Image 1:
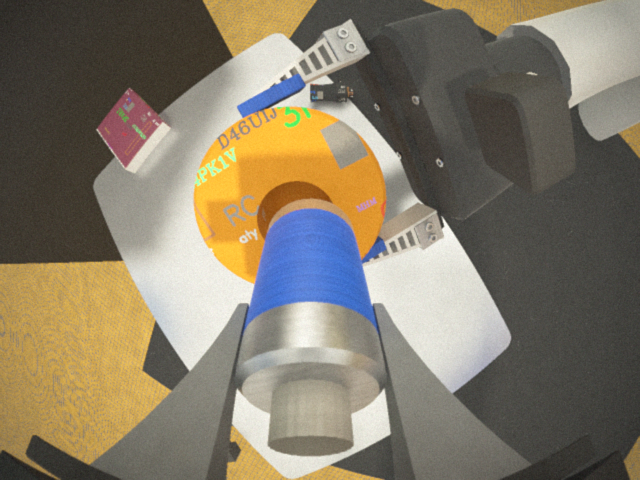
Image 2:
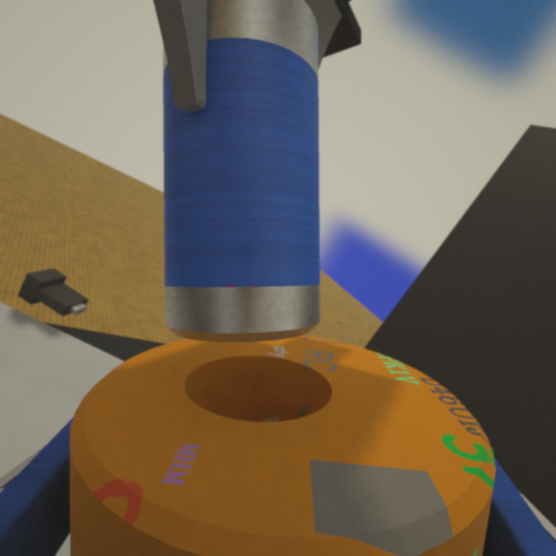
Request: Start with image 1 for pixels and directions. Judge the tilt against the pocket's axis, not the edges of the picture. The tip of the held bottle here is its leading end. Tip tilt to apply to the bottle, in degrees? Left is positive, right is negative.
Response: +4°
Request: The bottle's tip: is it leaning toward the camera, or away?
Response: toward
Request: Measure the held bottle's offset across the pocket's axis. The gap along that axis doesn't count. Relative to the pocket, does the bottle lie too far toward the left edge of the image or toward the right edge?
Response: It lies too far toward the right edge.
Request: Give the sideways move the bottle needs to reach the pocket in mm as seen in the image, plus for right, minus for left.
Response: -5.1 mm
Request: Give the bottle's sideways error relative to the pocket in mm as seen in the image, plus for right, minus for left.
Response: +5.1 mm
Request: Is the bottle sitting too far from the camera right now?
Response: Yes
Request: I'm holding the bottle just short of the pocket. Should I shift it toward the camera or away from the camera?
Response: I should shift it toward the camera.
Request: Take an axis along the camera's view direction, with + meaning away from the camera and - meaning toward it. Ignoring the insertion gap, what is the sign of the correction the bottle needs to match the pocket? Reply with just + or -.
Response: -
